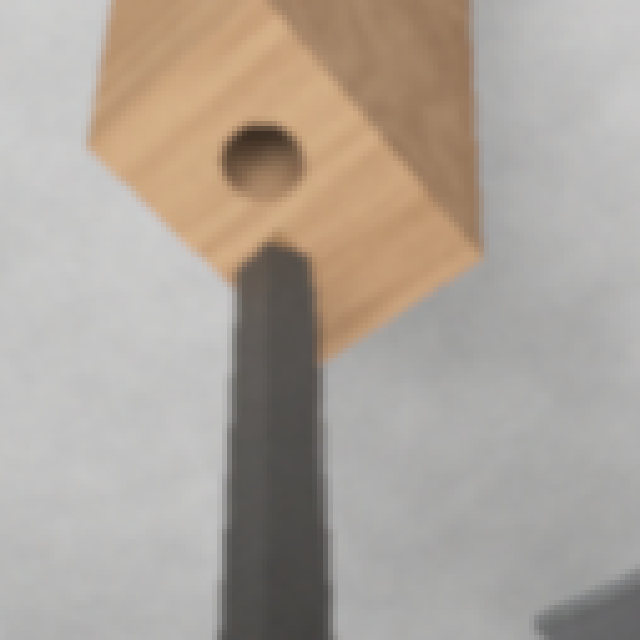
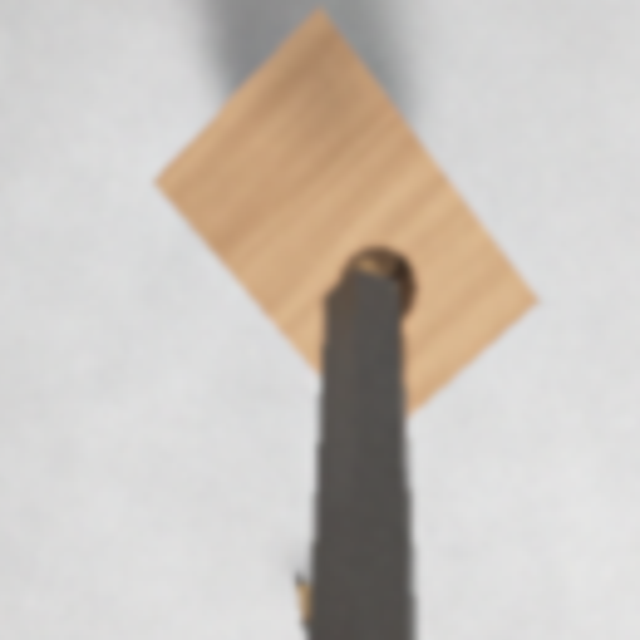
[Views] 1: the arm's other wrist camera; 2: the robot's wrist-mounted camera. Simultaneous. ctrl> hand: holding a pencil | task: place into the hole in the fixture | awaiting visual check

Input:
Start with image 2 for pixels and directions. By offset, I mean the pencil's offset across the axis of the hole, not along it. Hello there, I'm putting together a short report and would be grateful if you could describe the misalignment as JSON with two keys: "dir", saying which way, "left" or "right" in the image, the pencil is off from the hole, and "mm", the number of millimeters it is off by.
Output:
{"dir": "left", "mm": 1.7}
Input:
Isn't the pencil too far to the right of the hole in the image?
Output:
No
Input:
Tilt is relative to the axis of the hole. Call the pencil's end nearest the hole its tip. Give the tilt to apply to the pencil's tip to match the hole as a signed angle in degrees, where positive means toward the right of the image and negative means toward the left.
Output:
-2°
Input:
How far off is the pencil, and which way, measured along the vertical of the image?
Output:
3.6 mm toward the top
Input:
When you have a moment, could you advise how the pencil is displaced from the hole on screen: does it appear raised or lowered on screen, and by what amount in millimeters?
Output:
Raised, 3.6 mm
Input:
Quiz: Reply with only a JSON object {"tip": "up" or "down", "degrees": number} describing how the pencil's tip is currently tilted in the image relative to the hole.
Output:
{"tip": "up", "degrees": 15}
